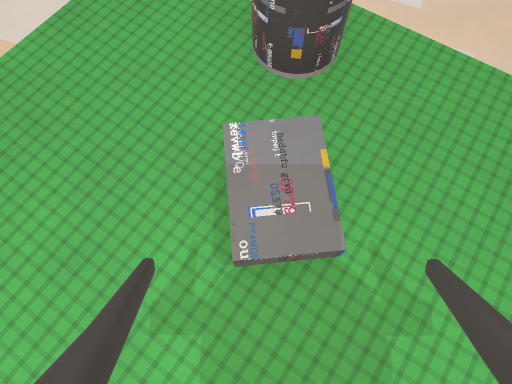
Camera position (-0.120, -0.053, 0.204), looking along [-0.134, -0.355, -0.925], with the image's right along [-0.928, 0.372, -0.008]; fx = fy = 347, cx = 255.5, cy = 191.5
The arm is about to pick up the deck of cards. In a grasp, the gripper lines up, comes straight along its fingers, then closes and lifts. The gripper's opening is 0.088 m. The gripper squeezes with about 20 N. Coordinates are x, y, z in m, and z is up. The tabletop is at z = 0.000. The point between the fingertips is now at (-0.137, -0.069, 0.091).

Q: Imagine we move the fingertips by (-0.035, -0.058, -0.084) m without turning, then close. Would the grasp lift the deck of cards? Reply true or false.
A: true

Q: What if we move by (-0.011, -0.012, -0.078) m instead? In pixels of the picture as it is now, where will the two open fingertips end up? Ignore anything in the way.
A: (207, 262) and (368, 262)

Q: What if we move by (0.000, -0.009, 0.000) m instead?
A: (146, 238) and (410, 239)

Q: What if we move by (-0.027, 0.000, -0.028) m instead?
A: (237, 252) and (453, 253)
